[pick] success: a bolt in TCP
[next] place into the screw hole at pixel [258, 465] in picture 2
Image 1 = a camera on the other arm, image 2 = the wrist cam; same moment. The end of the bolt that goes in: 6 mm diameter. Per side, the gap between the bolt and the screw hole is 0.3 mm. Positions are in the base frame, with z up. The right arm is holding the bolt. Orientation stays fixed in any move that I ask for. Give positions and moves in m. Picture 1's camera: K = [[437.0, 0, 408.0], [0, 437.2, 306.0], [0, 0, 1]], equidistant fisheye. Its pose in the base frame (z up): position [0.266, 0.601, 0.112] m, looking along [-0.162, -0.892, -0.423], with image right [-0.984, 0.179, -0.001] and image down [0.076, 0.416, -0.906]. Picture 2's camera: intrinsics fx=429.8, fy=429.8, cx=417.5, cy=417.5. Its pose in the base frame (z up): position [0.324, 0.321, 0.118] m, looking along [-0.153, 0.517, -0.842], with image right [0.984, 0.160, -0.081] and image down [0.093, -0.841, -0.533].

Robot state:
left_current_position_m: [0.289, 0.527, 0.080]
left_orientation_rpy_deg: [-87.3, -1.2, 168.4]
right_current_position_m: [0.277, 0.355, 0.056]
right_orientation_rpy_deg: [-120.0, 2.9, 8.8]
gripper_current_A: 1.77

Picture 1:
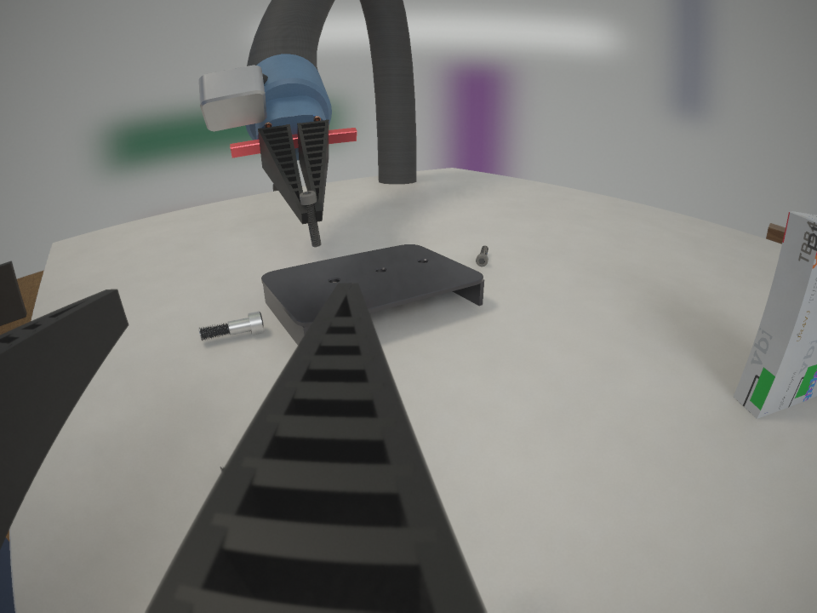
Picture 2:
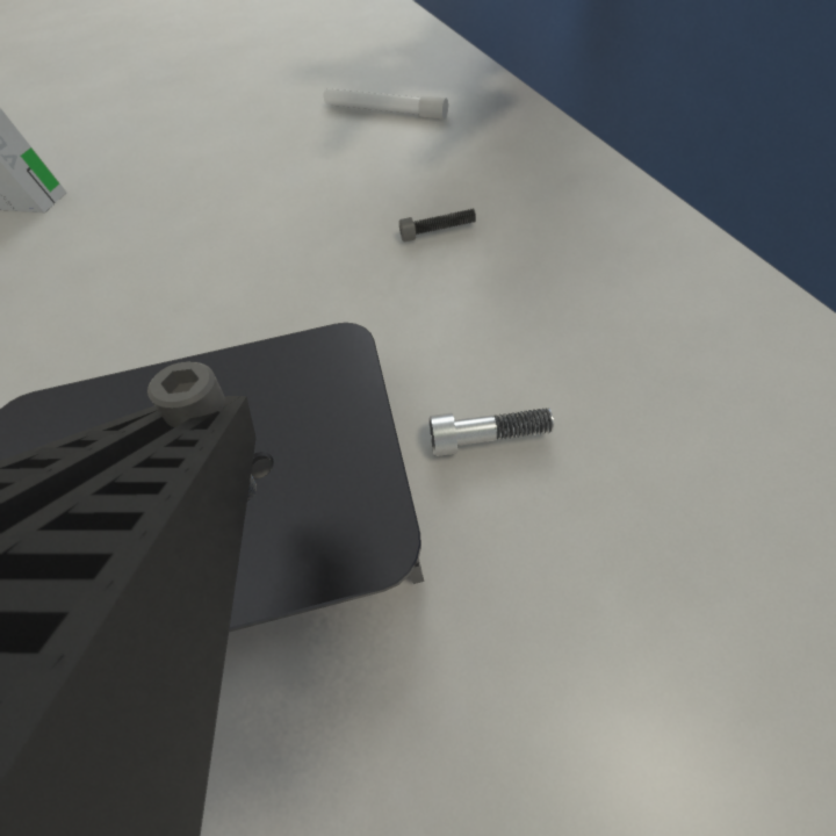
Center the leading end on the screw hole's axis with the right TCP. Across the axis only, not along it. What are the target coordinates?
[0.268, 0.369, 0.056]
